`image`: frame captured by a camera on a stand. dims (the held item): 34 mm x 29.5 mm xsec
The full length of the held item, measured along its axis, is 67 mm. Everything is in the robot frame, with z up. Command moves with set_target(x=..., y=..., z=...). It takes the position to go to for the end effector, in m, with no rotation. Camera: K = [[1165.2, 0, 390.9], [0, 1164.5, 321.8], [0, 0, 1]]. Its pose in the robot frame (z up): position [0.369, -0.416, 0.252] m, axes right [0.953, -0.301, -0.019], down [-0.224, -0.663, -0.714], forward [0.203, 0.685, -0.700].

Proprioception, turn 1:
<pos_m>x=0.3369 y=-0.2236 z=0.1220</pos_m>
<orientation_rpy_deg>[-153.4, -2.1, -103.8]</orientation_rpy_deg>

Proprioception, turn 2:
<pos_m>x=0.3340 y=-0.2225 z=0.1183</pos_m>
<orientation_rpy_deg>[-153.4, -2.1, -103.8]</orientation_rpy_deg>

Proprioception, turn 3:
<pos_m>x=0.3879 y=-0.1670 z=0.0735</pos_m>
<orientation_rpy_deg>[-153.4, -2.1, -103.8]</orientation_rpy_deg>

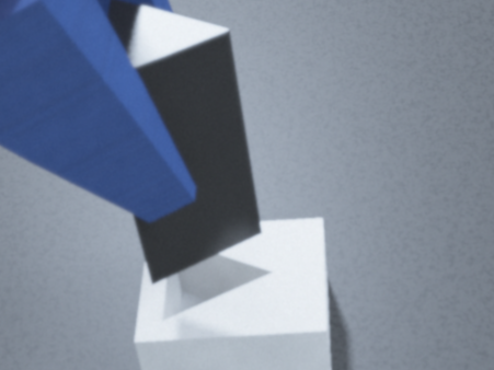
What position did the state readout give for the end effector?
x=0.3879 y=-0.1670 z=0.0735

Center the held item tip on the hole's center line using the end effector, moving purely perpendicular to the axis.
set_target(x=0.3895, y=-0.1605, z=0.0735)
